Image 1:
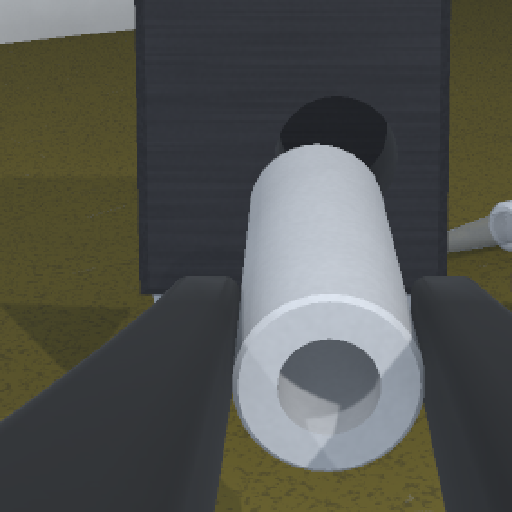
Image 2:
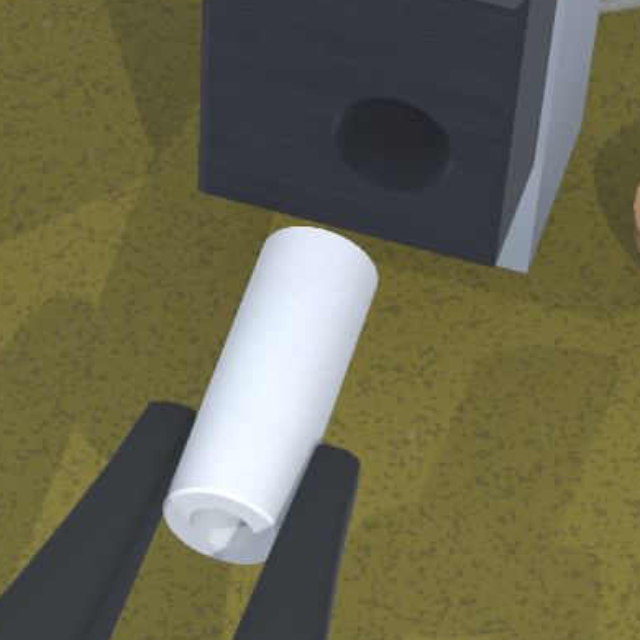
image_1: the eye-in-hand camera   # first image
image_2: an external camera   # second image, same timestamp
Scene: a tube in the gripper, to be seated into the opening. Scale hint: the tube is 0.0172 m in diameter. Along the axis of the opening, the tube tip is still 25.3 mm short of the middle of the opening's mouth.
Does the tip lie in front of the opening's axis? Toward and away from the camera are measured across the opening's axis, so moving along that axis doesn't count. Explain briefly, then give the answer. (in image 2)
Tip at x=320, y=266, opening at x=392, y=145
Gap along the axis ≈ 25.3 mm
Pushed straight in, it lands at x=371, y=146
Its miss has a component of 10.0 px away from the viewer
Scale that way ≈ 4.68 px/mm
Offset = 10.0 / 4.68 = 2.1 mm
Answer: No

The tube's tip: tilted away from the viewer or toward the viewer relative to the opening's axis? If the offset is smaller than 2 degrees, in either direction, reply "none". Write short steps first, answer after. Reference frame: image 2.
Tip at x=320, y=266
30 mm back along its center line: x=258, y=431
If it were straight, that would be at x=254, y=419
The difference has a component of 10.9 px away from the viewer
At about 4.46 px/mm, that's 10.9 / 4.46 = 2.4 mm
Its tail end leans asin(2.4 / 30) = 5° that way, so its tip points toward the viewer
Answer: Toward

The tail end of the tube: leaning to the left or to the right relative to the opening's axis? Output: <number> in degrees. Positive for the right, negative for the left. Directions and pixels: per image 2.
2
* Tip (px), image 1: x=316, y=208
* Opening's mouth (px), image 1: x=336, y=156
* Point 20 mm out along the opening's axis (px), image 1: x=340, y=187
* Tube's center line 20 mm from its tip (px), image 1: x=320, y=269
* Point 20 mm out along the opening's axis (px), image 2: x=352, y=239
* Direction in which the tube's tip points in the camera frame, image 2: [0.30, -0.78, 0.54]
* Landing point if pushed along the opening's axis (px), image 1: x=315, y=166
